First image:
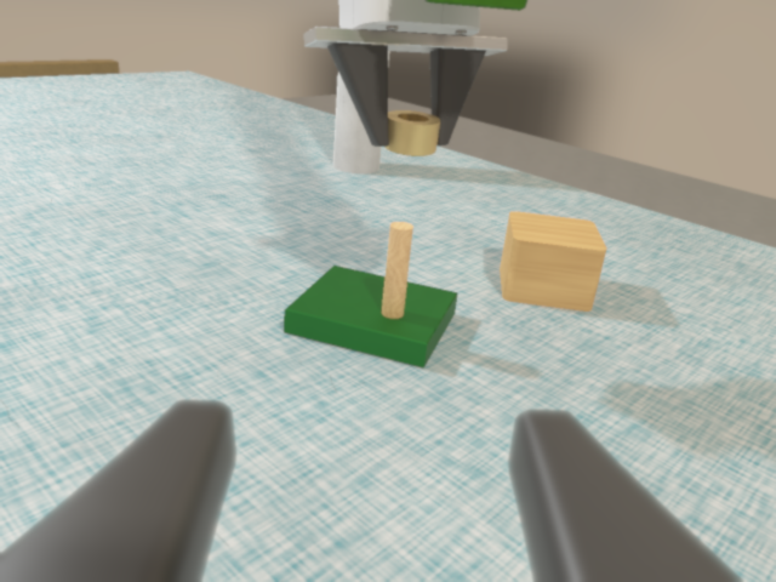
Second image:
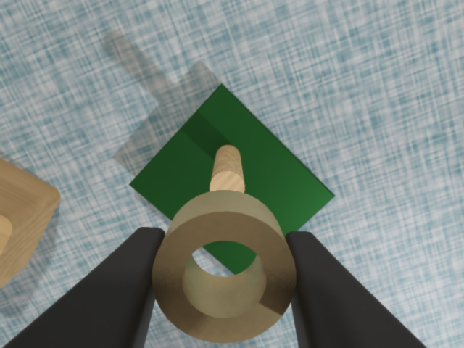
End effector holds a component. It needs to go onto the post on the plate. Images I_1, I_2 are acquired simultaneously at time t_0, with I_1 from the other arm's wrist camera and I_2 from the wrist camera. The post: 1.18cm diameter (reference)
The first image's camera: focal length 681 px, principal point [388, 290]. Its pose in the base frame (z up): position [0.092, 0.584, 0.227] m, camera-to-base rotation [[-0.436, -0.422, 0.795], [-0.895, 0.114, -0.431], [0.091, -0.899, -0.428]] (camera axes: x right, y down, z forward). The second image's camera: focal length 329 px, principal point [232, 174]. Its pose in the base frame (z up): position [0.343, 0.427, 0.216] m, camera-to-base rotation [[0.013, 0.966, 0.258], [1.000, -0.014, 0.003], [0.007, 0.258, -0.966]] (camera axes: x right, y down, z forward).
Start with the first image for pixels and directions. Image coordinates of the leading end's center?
[409, 148]

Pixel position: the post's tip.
[401, 225]

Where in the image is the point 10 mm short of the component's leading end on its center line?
[412, 127]

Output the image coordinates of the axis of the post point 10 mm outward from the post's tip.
[403, 206]

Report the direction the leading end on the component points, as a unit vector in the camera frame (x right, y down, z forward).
[-0.10, 0.87, 0.48]

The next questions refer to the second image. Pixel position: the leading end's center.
[224, 245]

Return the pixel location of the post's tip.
[227, 187]

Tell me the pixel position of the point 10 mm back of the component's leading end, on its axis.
[224, 267]

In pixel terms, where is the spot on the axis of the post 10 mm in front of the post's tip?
[227, 197]

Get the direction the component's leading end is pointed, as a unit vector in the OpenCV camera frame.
[-0.02, -0.20, 0.98]

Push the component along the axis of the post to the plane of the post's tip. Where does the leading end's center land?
[226, 190]

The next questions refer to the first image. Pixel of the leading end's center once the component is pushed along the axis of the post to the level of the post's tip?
[401, 224]

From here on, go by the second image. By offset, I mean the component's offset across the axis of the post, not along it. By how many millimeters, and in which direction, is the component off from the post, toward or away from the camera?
1.0 mm away from the camera

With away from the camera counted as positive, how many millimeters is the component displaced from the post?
1.0 mm

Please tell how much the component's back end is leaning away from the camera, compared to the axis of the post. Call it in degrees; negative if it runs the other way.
-3

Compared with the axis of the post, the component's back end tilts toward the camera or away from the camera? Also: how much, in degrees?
toward, 3 degrees

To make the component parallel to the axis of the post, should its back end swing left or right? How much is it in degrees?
left, 1 degree
